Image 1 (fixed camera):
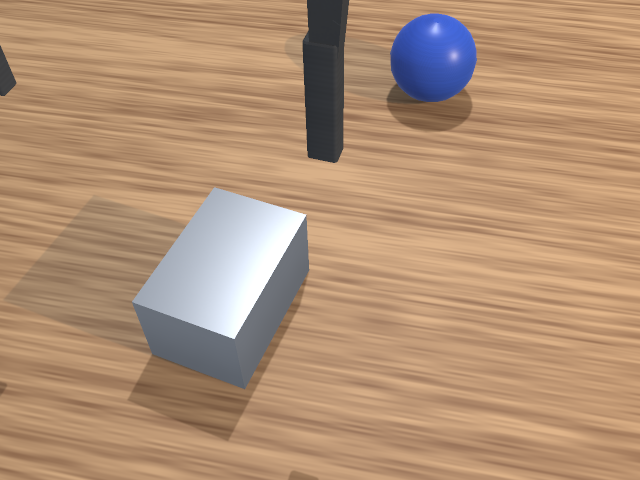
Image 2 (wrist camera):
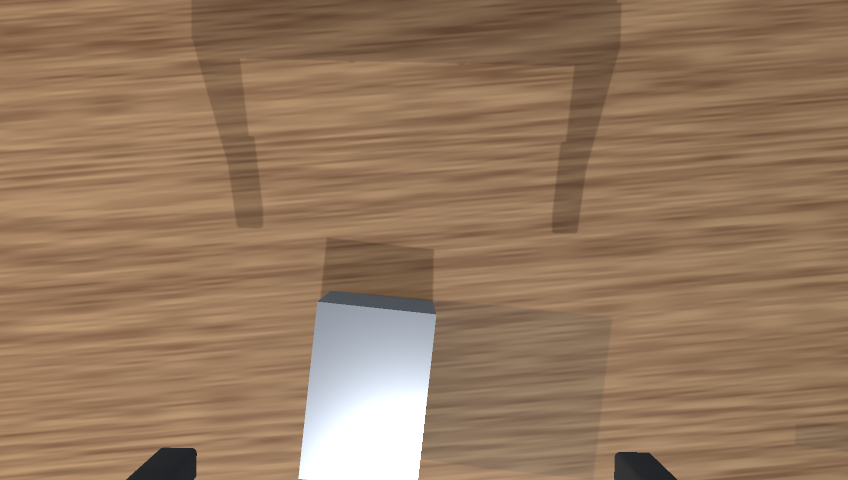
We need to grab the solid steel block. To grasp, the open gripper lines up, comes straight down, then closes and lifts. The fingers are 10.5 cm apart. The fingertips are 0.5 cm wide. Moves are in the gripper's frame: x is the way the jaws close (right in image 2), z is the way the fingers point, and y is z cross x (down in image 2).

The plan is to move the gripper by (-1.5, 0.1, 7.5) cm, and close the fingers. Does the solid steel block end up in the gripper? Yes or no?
Yes

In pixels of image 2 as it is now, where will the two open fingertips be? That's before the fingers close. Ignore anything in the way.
(224, 387) and (508, 391)

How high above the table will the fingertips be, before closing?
2.7 cm

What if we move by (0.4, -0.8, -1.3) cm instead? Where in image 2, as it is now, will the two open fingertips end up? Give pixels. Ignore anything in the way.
(197, 449) and (650, 453)

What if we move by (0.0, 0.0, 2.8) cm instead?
(229, 426) and (583, 430)

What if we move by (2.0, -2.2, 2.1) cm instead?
(293, 358) and (661, 363)

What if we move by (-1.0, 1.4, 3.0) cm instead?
(196, 470) and (546, 473)

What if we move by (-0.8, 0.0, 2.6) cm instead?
(199, 428) and (557, 432)
